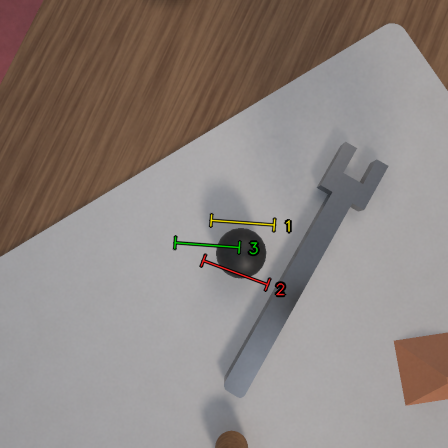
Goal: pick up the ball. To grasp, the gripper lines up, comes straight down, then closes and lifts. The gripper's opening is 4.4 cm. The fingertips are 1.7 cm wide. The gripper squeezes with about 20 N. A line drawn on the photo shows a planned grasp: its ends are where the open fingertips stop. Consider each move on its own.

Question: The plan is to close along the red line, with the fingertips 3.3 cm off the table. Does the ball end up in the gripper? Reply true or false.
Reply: false

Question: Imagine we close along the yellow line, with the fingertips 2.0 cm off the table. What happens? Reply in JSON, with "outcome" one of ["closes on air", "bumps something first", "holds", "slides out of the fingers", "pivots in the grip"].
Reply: {"outcome": "slides out of the fingers"}
